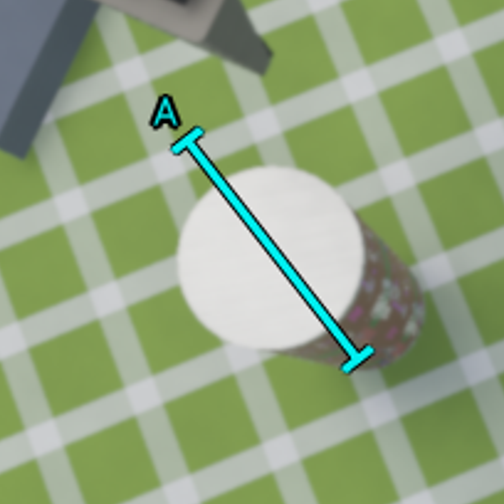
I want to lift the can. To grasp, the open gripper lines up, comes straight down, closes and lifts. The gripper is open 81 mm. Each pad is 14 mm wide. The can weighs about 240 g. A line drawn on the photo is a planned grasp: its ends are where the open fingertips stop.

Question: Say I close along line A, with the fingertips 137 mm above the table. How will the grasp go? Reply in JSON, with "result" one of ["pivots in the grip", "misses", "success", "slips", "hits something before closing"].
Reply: {"result": "misses"}
